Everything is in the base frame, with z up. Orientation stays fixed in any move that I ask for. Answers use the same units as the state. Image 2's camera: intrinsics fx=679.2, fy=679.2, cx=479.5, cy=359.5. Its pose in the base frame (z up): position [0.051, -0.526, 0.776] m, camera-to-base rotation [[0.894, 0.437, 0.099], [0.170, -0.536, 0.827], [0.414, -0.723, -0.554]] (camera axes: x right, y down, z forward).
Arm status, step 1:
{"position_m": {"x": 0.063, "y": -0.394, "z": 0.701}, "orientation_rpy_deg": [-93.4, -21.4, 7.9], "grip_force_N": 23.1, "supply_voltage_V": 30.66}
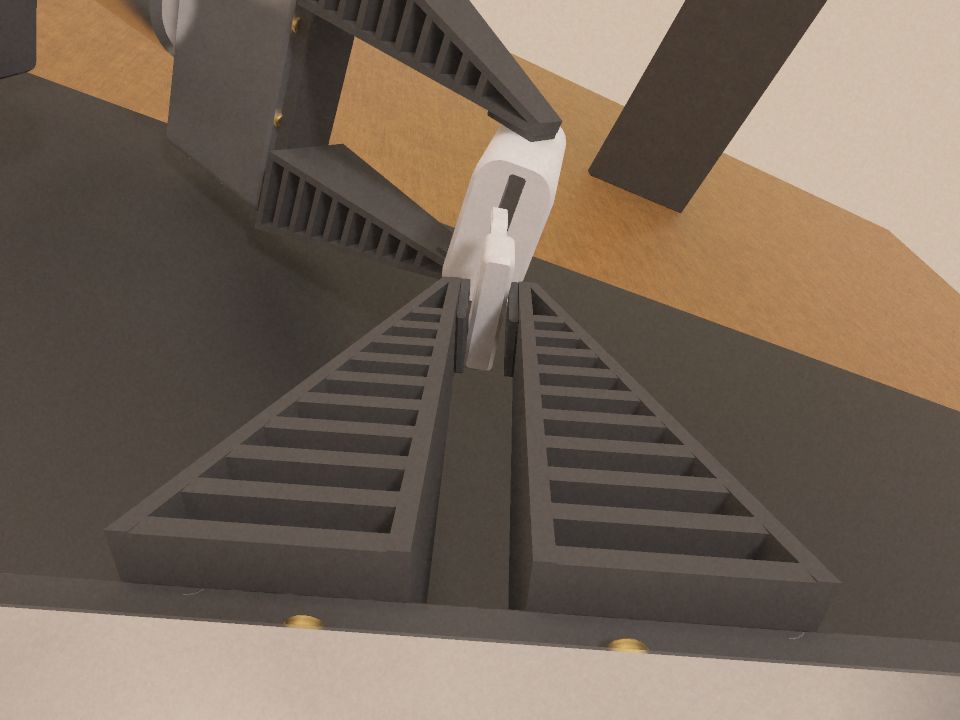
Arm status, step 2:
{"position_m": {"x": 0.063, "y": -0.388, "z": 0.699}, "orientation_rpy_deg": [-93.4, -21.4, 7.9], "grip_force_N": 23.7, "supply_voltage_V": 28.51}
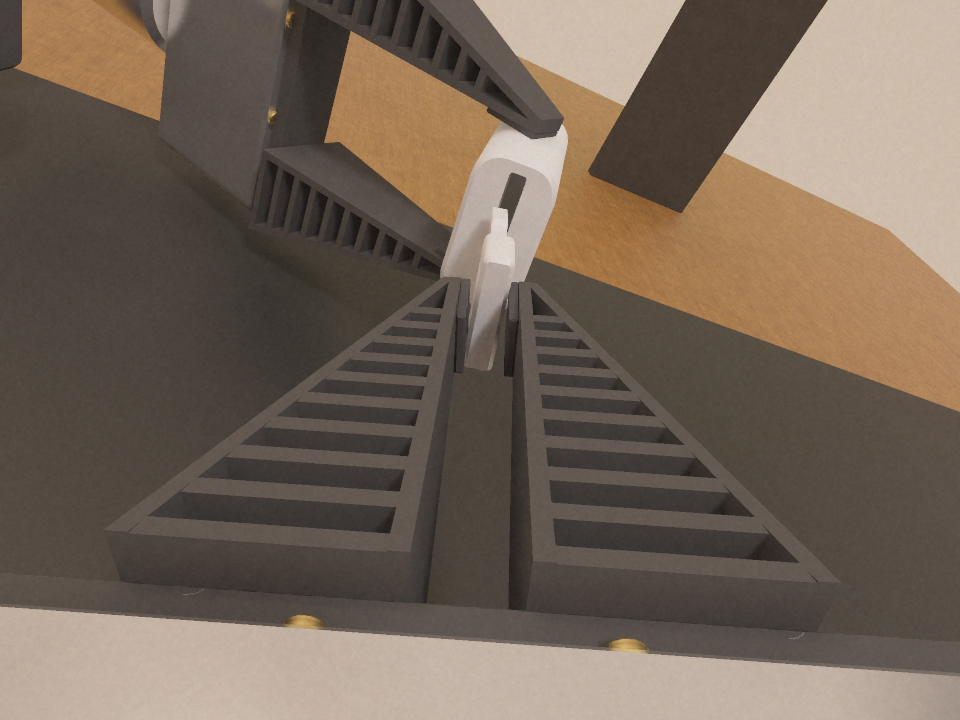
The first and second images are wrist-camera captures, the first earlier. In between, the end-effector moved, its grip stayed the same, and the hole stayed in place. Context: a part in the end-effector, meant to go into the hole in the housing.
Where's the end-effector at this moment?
{"x": 0.063, "y": -0.388, "z": 0.699}

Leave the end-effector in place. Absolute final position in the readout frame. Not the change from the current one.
{"x": 0.063, "y": -0.388, "z": 0.699}

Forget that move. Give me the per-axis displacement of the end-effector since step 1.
{"x": 0.000, "y": 0.006, "z": -0.002}
